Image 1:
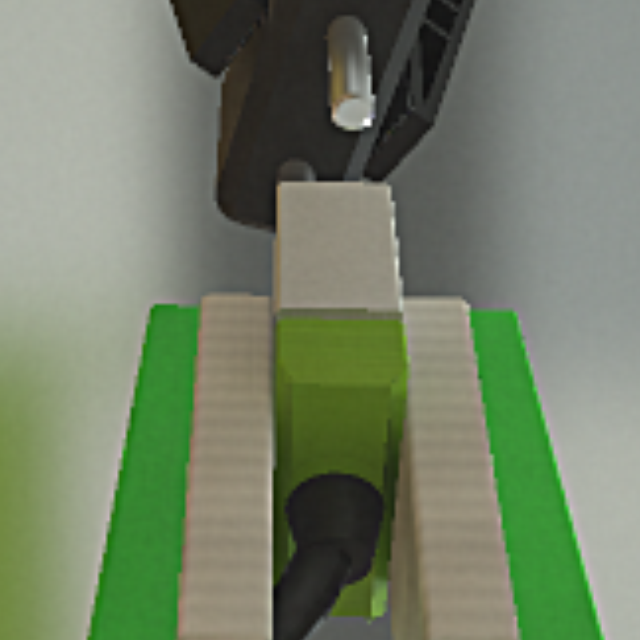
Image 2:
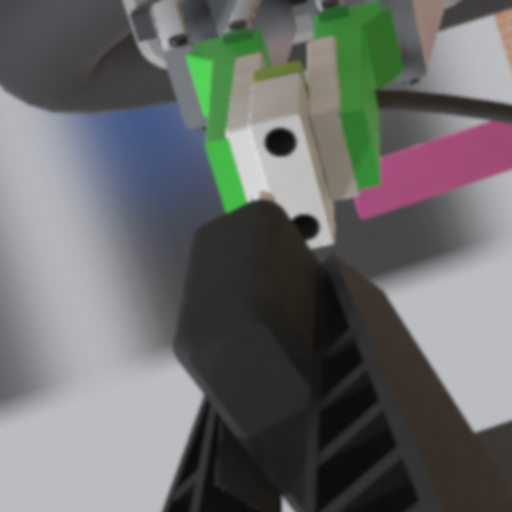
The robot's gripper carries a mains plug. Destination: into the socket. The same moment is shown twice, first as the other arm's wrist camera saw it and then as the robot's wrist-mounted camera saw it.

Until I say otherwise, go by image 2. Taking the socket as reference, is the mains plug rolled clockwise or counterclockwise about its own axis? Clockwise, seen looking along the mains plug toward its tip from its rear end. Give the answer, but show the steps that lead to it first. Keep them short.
Across its tip, its midline runs from (280, 247) to (301, 237)
Matched to the socket, that would run from (279, 244) to (302, 239)
So it's rolled about 16° counterclockwise
=> counterclockwise
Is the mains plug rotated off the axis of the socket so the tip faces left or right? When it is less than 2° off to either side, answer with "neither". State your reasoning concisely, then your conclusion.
Tip at (291, 242)
50 mm back along its center line: (289, 428)
If it were straight, that would be at (287, 430)
The difference has a component of 1.5 px right
At about 7.32 px/mm, that's 1.5 / 7.32 = 0.2 mm
Its rear end leans asin(0.2 / 50) = 0° that way
=> neither
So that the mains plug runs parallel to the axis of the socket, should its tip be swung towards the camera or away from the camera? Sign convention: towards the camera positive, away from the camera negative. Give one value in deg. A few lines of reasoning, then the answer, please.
If it were straight, the mains plug would be seen about 31° from end-on
It's seen about 31° from end-on
Its rear end leans 31 - 31 = 0°
=> 0
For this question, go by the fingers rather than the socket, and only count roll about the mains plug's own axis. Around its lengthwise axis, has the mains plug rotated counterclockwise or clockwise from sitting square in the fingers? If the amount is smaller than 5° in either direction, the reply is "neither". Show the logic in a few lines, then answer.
Across its tip, its midline runs from (280, 247) to (301, 237)
Square in the fingers, that would run from (283, 249) to (298, 234)
So it's rolled about 20° clockwise
=> clockwise
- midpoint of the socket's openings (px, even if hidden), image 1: (327, 312)
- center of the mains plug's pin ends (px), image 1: (324, 190)
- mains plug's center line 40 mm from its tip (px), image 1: (316, 21)
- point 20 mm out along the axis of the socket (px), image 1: (323, 200)
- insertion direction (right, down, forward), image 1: [0.00, 0.67, -0.74]
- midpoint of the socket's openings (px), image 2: (292, 185)
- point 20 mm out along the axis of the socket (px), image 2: (291, 239)
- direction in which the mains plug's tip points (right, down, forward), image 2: [0.00, -0.49, 0.87]
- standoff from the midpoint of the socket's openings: 21.5 mm
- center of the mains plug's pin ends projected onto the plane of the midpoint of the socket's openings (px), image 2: (292, 184)
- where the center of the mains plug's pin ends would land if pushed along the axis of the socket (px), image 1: (328, 309)
